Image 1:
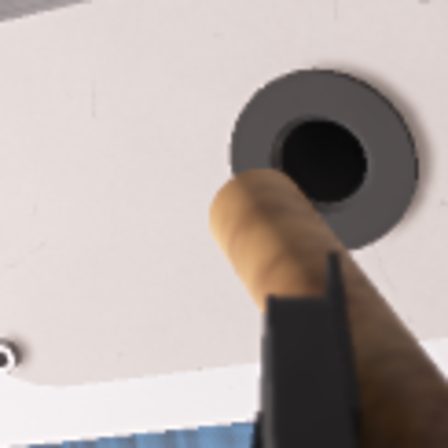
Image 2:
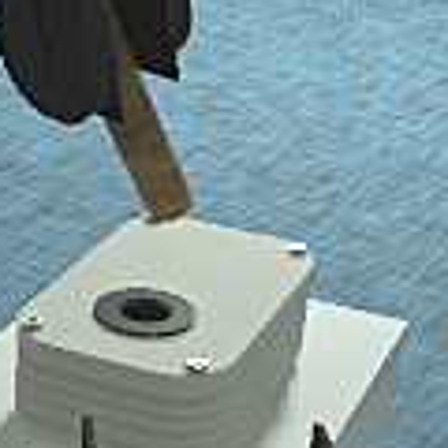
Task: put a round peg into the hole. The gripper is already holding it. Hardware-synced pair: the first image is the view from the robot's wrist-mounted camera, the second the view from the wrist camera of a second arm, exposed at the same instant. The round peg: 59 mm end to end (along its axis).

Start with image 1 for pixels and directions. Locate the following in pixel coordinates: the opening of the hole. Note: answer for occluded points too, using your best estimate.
[321, 164]
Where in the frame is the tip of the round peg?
[256, 213]
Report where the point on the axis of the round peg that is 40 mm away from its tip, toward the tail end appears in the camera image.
[401, 418]
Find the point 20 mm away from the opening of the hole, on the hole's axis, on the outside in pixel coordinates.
[266, 234]
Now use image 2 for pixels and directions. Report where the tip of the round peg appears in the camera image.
[169, 203]
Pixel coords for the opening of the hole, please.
[145, 309]
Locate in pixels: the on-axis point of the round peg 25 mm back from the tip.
[129, 115]
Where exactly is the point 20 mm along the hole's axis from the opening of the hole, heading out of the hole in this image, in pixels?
[152, 219]
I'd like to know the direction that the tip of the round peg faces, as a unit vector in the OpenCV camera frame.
[0.36, 0.53, 0.76]
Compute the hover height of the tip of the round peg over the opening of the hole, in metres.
0.0247 m
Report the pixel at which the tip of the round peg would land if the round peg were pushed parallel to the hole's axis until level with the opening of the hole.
[159, 317]
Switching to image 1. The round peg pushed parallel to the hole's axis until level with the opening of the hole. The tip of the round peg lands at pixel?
[325, 129]
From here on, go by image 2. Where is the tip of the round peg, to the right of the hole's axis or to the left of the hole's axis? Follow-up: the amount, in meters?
Right, 0.0031 m
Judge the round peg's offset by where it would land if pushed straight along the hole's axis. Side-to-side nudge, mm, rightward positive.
-3.1 mm
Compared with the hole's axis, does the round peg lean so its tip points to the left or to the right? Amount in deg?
Right, 21 degrees
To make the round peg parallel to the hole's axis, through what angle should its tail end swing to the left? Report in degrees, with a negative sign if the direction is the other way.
-21
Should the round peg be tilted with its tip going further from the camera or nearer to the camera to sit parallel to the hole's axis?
Nearer
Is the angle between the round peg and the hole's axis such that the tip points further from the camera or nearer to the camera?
Further
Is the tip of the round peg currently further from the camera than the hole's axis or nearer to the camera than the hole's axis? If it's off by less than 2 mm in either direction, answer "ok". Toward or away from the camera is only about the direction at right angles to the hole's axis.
Nearer
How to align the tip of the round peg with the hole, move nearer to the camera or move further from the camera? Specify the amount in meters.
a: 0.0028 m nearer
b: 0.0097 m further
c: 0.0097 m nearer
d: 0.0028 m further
d
